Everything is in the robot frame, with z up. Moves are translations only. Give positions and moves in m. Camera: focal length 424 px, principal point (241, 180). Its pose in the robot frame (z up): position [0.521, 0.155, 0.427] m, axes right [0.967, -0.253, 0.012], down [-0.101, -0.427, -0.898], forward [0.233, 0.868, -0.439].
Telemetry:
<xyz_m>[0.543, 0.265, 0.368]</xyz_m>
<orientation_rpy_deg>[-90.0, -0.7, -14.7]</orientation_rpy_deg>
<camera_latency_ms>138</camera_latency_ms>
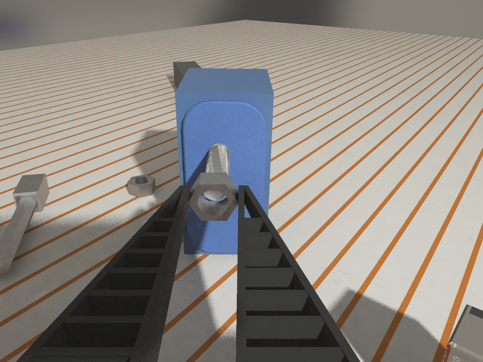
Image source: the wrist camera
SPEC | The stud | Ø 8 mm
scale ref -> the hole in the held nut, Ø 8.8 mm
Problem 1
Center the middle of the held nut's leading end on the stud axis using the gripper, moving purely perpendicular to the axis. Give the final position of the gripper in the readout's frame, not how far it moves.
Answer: [0.543, 0.265, 0.368]
